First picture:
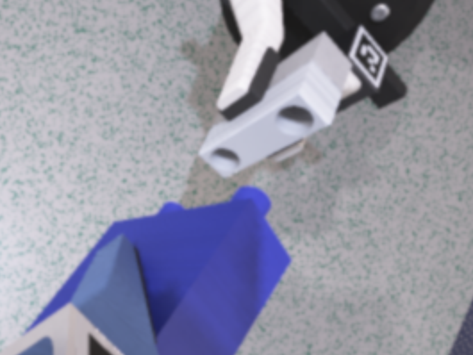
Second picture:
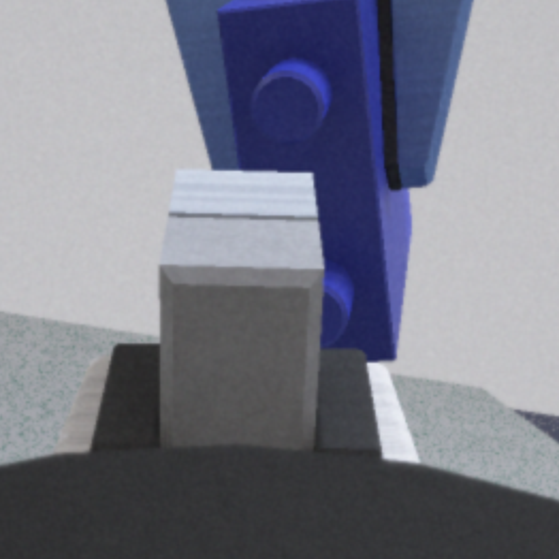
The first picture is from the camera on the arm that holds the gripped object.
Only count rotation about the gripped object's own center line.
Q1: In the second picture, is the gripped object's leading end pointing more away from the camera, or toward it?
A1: toward

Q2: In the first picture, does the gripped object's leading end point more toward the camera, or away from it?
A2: away

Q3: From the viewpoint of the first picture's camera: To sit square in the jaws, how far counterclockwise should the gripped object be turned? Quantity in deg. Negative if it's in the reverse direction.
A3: 0
